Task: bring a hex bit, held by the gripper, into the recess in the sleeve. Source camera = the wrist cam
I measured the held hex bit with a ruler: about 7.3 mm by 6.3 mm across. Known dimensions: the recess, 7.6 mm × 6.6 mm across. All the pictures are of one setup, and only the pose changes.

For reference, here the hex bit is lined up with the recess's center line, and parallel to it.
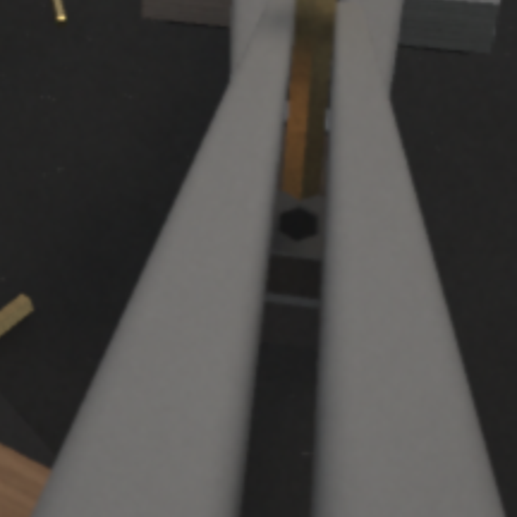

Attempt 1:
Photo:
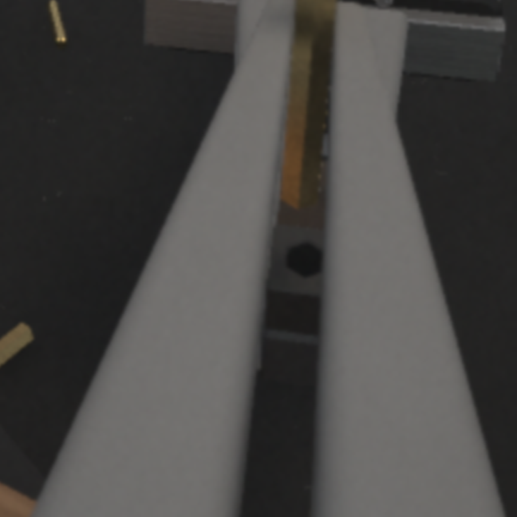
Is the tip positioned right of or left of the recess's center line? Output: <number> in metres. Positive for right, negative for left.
-0.0020
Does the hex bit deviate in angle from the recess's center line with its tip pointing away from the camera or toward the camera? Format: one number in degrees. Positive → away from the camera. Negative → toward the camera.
-4
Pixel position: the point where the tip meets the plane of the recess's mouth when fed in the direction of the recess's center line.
(294, 256)
